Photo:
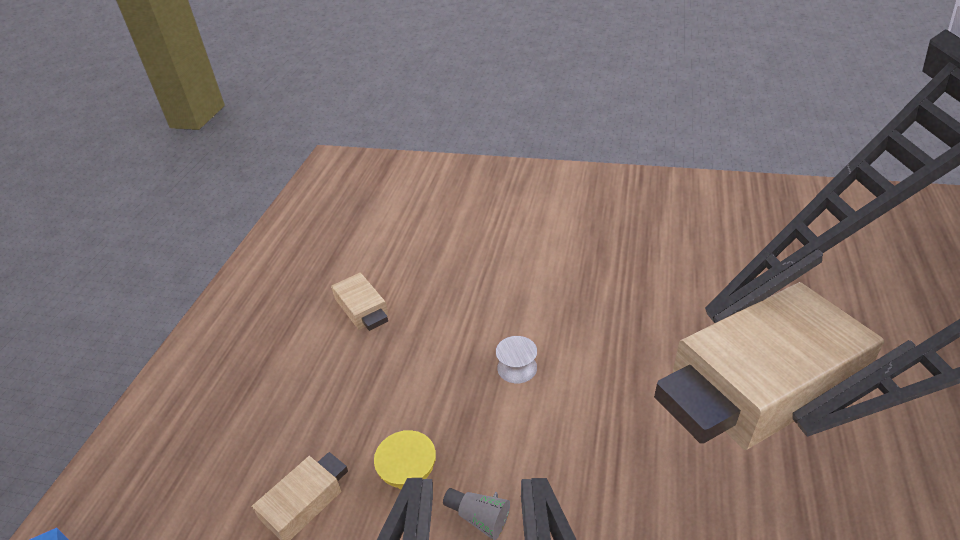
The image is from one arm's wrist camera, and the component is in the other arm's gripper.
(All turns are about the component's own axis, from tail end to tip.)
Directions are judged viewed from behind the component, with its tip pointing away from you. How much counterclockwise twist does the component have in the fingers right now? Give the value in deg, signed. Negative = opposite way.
-12.2
